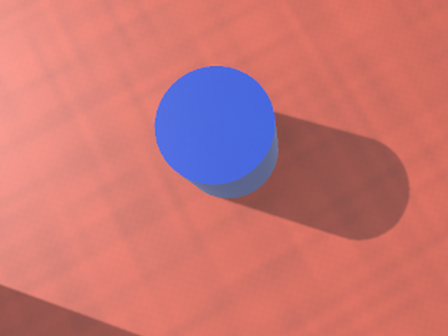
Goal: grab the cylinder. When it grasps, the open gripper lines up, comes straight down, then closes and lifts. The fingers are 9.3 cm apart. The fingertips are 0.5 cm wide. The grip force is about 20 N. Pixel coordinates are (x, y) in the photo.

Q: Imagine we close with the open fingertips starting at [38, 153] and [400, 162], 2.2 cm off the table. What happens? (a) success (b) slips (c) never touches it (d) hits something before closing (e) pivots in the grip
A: a
